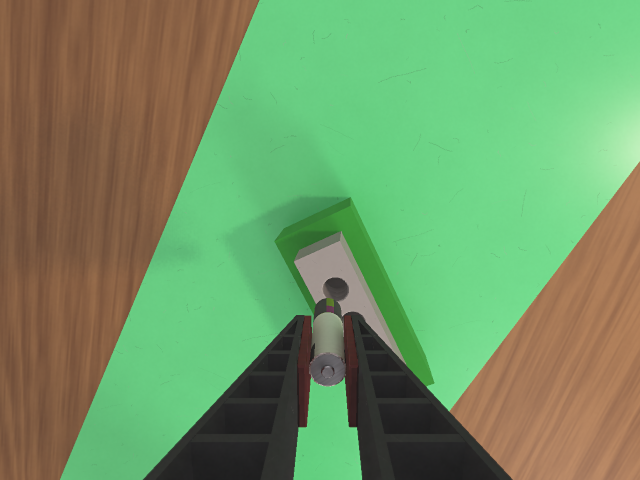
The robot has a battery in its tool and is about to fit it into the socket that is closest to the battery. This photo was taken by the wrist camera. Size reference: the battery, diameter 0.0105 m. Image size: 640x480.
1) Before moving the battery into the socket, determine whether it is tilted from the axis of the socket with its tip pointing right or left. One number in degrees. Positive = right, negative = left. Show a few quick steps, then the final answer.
Tip at (327, 310)
30 mm back along its center line: (327, 346)
If it were straight, that would be at (321, 352)
The difference has a component of 5.4 px right
At about 3.18 px/mm, that's 5.4 / 3.18 = 1.7 mm
Its rear end leans asin(1.7 / 30) = 3° that way, so its tip points left
Answer: -3
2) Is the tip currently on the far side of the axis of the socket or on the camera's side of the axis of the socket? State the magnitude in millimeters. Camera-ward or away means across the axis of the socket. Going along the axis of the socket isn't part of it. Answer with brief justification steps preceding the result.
Tip at (327, 310), socket at (335, 289)
Gap along the axis ≈ 32.3 mm
Pushed straight in, it lands at (332, 279)
Its miss has a component of 9.3 px towards the camera
Scale that way ≈ 1.96 px/mm
Offset = 9.3 / 1.96 = 4.7 mm
Answer: 4.7 mm to the camera's side
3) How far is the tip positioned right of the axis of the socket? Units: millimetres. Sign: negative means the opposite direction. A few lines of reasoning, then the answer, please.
Tip at (327, 310), socket at (335, 289)
Gap along the axis ≈ 32.3 mm
Pushed straight in, it lands at (332, 279)
Its miss has a component of 4.3 px left
Scale that way ≈ 2.11 px/mm
Offset = 4.3 / 2.11 = 2.0 mm
Answer: -2.0
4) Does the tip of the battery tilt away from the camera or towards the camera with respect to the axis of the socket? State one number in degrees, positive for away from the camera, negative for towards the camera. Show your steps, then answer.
If it were straight, the battery would be seen about 26° from end-on
It's seen about 22° from end-on
Its rear end leans 26 - 22 = 4° towards the camera, so its tip points away from the camera
Answer: 4
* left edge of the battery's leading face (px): (315, 308)
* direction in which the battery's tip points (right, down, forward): [0.00, -0.19, 0.98]
